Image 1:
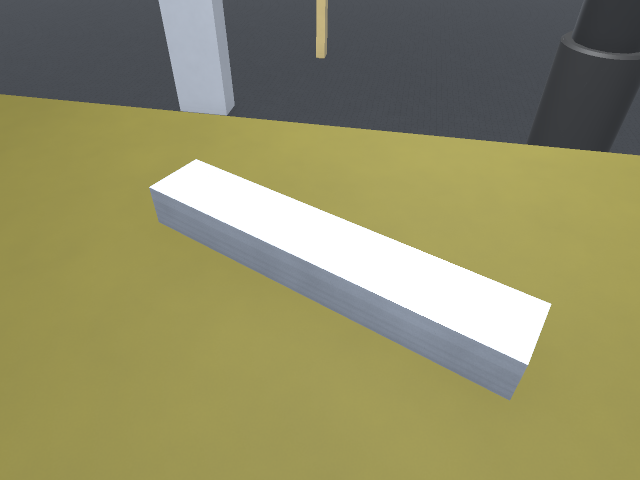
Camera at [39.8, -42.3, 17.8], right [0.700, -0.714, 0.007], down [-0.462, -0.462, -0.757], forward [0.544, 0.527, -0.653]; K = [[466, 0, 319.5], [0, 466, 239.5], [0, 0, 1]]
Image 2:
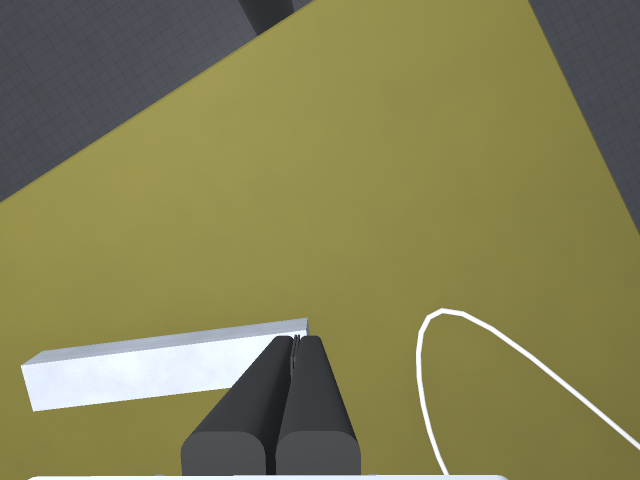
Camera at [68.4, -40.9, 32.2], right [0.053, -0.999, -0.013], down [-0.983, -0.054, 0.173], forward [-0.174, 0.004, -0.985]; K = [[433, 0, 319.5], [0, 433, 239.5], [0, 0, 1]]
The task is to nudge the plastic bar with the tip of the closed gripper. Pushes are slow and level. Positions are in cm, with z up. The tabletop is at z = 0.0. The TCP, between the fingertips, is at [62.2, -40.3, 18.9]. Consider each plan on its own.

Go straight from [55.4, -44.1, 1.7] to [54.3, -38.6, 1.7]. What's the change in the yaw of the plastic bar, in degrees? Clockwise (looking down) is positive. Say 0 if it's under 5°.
0

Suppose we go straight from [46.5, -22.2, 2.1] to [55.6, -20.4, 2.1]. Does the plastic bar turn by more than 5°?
Yes

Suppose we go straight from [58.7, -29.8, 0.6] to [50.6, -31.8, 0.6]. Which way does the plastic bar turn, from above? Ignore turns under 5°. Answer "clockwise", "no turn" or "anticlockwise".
clockwise

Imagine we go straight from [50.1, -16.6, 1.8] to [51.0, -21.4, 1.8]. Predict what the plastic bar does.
It slides along with almost no turn.

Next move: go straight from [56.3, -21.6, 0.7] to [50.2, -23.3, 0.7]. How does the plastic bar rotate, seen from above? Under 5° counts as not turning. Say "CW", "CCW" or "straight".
CCW

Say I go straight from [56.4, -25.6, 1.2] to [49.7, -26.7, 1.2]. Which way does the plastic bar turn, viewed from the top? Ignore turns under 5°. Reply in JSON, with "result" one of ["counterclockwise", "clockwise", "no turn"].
{"result": "counterclockwise"}

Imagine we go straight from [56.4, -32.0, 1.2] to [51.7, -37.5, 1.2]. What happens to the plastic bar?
It slides, and turns clockwise by about 20° (seen from above).
